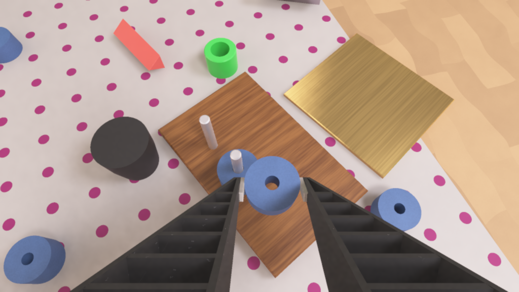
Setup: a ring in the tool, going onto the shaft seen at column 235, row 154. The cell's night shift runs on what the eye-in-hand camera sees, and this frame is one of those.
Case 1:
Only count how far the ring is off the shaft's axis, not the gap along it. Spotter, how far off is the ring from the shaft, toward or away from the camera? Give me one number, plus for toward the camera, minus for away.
+22.6 mm
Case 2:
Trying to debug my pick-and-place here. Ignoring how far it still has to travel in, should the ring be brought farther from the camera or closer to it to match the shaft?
Farther
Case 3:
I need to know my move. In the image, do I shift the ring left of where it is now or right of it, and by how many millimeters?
Left of it, 17.9 mm
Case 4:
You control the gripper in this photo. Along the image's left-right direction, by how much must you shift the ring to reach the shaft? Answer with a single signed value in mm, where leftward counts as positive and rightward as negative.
+17.9 mm
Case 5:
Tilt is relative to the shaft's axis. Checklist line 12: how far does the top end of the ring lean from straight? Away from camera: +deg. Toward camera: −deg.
-5°
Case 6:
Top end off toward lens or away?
toward
